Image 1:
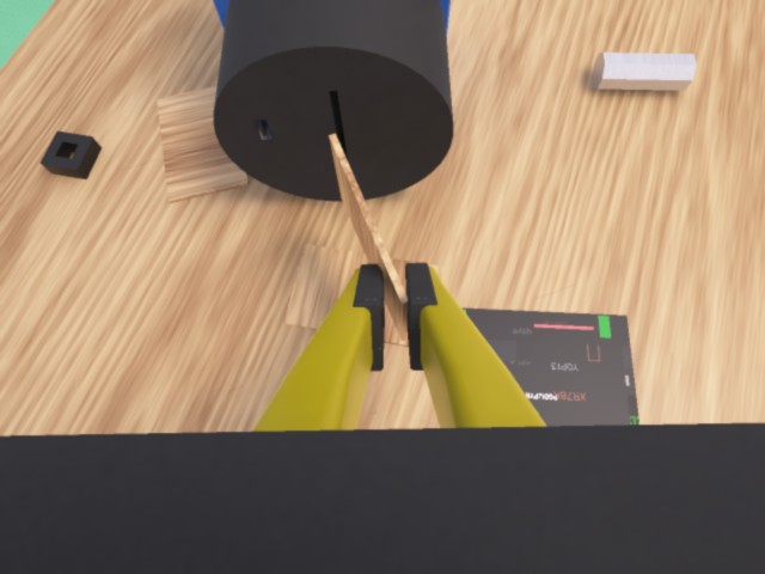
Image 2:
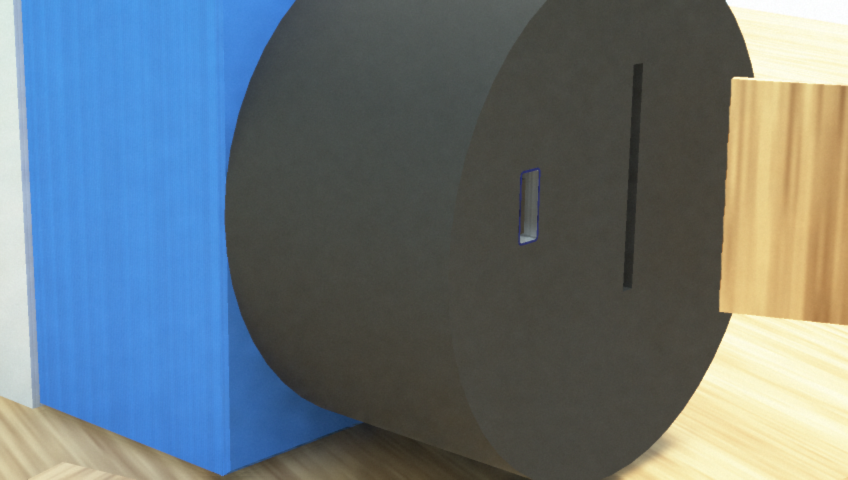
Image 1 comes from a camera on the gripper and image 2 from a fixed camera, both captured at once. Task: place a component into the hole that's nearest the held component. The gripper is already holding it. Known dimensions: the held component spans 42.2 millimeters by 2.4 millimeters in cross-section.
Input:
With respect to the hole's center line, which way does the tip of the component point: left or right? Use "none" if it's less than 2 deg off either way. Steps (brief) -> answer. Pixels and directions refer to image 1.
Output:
Tip at x=338, y=168
50 mm back along its center line: x=384, y=274
If it were straight, that would be at x=335, y=284
The difference has a component of 47.7 px right
At about 2.74 px/mm, that's 47.7 / 2.74 = 17.4 mm
Its tail end leans asin(17.4 / 50) = 20° that way, so its tip points left
Answer: left

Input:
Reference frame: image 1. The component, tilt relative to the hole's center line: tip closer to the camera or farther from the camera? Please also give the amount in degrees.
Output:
farther, 3 deg

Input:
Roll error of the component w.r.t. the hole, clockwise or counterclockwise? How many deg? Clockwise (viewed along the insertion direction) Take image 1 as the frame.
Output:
0 deg
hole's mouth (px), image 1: x=339, y=128
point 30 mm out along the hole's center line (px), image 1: x=337, y=190
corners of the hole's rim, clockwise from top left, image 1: x=328, y=90, x=337, y=90, x=347, y=158, x=341, y=159
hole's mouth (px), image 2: x=632, y=178
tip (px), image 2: x=725, y=195
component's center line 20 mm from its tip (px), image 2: x=841, y=205
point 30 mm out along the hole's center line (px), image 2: x=777, y=205
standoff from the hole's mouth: 19.8 mm
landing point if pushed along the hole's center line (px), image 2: x=632, y=179
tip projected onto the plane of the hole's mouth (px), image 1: x=339, y=128
